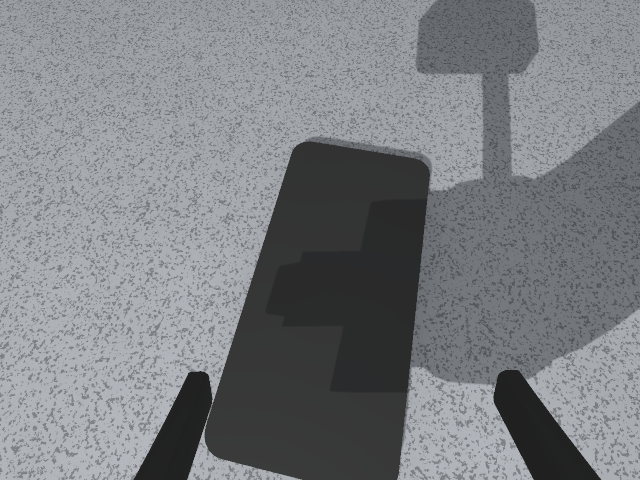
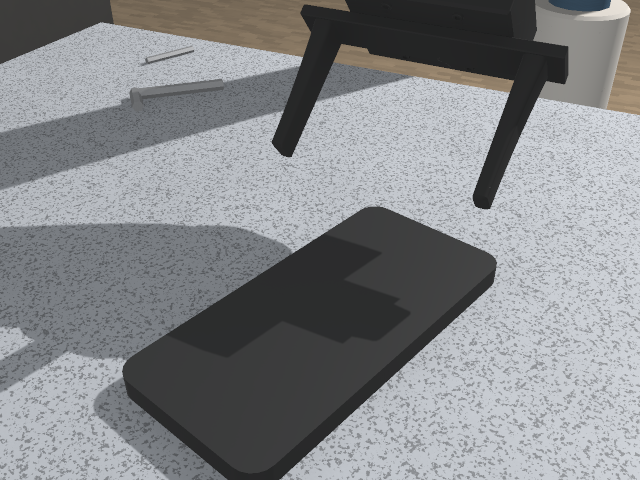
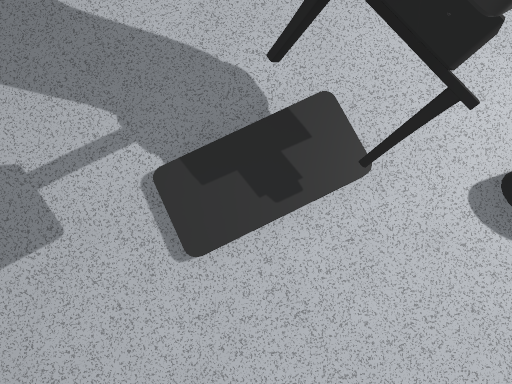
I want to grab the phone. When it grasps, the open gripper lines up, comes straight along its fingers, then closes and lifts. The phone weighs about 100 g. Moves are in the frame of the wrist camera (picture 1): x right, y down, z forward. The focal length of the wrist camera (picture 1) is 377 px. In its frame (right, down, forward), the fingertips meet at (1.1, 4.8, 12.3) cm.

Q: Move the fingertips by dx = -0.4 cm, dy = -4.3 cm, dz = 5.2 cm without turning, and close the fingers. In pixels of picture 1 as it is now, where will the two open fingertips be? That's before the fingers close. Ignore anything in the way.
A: (235, 250) and (435, 248)

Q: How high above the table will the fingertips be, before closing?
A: 2.2 cm

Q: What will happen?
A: The fingers miss it, and close on air.

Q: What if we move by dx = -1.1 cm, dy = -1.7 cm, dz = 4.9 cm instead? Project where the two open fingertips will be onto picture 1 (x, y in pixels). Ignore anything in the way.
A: (218, 306) and (421, 305)

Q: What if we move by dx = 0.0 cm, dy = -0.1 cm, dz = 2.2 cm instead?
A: (227, 361) and (469, 360)

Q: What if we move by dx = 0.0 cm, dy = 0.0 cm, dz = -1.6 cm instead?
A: (194, 409) and (522, 407)

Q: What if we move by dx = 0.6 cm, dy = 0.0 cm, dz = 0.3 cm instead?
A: (230, 383) and (508, 382)

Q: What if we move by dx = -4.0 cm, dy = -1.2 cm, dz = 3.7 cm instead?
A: (142, 323) and (360, 322)

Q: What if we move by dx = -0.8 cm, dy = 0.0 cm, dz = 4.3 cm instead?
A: (221, 348) and (432, 348)

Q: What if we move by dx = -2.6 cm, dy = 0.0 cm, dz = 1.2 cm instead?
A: (147, 373) and (406, 372)
